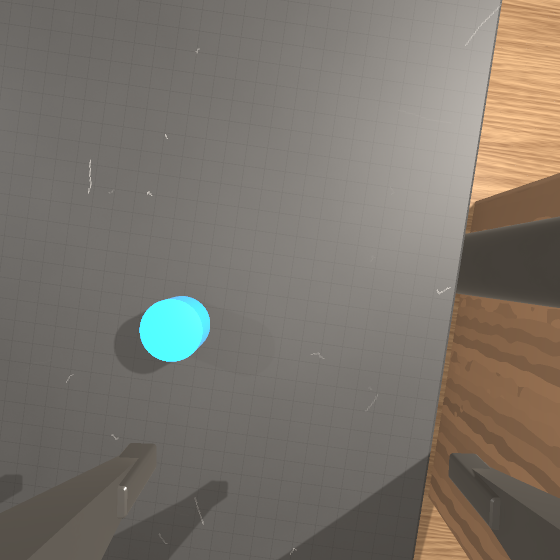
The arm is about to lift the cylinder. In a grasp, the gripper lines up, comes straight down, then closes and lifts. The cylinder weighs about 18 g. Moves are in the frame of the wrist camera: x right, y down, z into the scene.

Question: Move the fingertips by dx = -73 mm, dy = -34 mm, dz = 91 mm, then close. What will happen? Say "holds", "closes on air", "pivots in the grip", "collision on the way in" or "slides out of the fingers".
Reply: holds

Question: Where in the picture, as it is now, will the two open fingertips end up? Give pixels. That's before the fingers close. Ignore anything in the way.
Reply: [77, 322] and [247, 327]

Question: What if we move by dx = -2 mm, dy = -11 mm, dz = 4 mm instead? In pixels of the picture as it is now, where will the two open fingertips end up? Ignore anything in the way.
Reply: [154, 418] and [436, 427]

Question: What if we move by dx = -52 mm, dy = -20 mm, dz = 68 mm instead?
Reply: [96, 353] and [285, 359]

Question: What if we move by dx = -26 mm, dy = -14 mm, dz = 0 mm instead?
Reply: [76, 413] and [368, 423]

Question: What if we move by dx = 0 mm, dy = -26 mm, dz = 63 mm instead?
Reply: [198, 343] and [391, 349]

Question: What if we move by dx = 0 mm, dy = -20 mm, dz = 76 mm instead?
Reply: [203, 351] and [385, 357]

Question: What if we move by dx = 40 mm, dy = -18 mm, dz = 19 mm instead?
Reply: [281, 384] and [533, 392]

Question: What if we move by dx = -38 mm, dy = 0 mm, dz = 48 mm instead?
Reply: [106, 407] and [317, 414]

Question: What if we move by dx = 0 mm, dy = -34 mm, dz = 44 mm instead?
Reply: [188, 332] and [405, 339]
